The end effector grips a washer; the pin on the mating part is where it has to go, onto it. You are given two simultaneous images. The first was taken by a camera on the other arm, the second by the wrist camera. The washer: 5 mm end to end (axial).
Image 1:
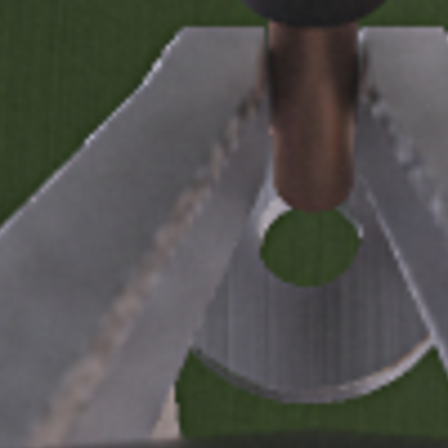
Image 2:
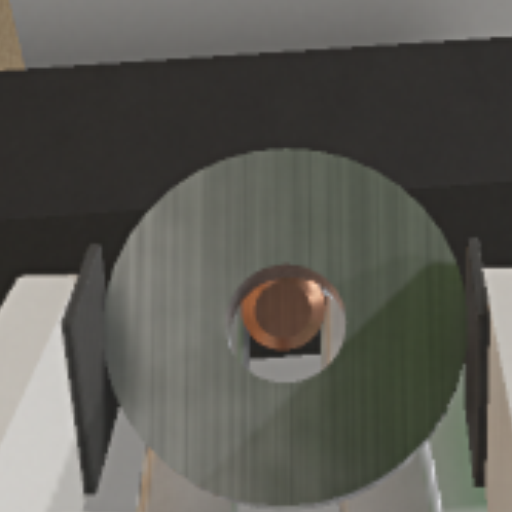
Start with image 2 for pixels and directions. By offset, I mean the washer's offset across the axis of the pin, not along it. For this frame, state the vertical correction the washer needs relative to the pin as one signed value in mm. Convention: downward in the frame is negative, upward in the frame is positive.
+1.6 mm
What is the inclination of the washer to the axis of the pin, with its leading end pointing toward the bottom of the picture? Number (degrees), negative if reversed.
19
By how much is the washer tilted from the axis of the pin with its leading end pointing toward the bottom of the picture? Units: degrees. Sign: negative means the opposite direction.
19
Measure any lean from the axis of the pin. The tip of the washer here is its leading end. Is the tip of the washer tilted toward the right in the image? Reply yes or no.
yes
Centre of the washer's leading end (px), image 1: (308, 236)
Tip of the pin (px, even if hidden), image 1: (313, 188)
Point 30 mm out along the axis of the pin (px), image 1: (313, 355)
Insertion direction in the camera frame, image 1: [0.00, -0.67, -0.74]
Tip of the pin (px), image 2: (283, 310)
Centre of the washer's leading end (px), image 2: (289, 334)
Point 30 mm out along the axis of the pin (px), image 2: (281, 354)
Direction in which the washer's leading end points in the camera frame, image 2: [-0.01, 0.21, 0.98]
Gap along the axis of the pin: 5.8 mm
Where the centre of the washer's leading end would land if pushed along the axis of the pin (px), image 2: (289, 326)
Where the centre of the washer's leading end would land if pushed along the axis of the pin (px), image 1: (308, 201)
